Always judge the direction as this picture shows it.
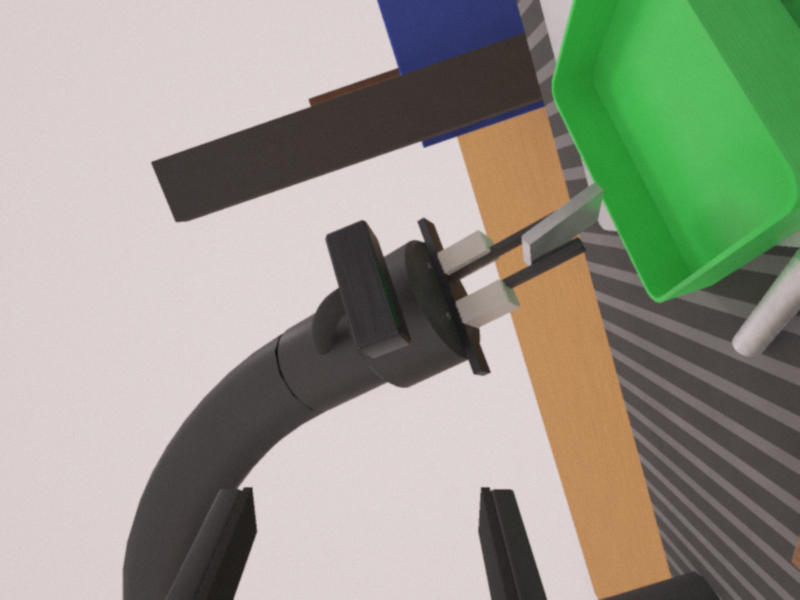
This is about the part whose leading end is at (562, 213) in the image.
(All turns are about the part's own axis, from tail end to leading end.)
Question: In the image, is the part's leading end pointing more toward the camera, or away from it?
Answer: toward
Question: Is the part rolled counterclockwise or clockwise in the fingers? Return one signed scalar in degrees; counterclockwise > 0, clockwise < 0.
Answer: 16.2
